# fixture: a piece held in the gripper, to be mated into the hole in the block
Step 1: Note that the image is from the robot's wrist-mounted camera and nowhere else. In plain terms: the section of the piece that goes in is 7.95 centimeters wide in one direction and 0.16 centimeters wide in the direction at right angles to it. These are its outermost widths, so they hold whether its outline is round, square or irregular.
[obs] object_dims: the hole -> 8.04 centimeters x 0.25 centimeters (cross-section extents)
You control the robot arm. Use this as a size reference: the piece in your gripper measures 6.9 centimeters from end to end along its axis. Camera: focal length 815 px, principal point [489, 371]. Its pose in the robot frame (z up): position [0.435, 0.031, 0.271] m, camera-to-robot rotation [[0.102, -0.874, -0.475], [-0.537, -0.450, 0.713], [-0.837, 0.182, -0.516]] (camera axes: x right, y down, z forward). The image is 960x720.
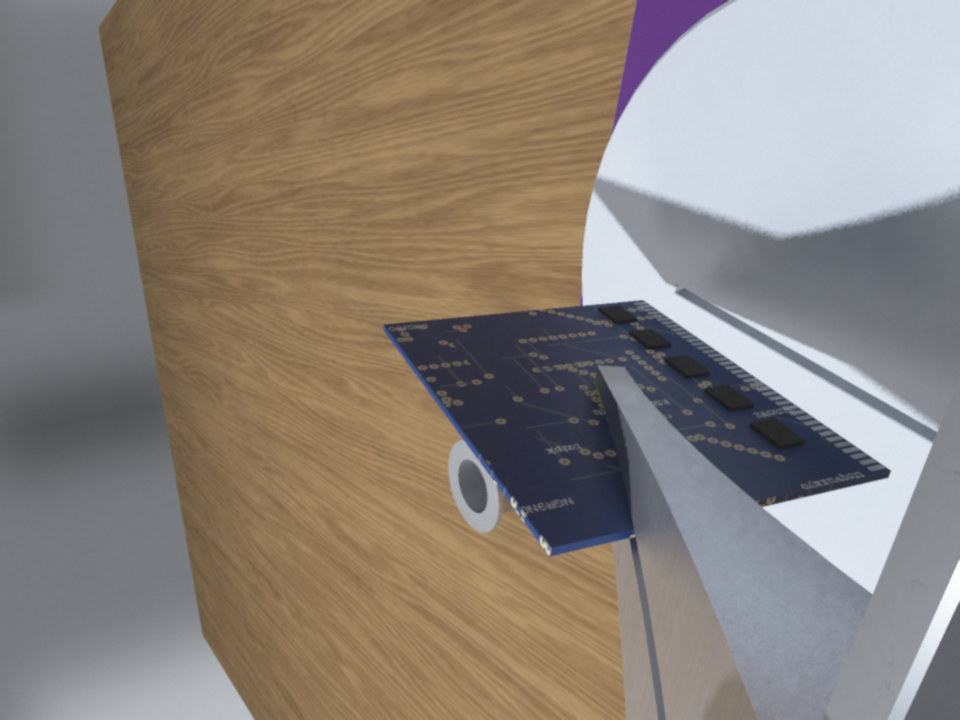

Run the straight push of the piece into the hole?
No. Tilt the piece's tail end 5° toward the bottom of the picture and 7° toward the viewer, pivoting on its leading end. Twist it 3° clockwise, as seen from its tail end. Then push it straight in.

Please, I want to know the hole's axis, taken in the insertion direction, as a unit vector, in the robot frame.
[0.00, 0.00, -1.00]

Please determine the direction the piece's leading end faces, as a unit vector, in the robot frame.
[0.00, -0.15, -0.99]

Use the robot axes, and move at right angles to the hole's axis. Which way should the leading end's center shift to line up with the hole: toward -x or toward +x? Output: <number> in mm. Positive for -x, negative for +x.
0.0
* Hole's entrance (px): [797, 358]
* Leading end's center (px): [744, 373]
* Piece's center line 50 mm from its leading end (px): [540, 402]
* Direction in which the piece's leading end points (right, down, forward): [0.91, -0.11, 0.40]
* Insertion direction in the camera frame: [0.84, -0.18, 0.52]
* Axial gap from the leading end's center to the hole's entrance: 17.8 mm
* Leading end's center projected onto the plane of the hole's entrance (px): [797, 358]
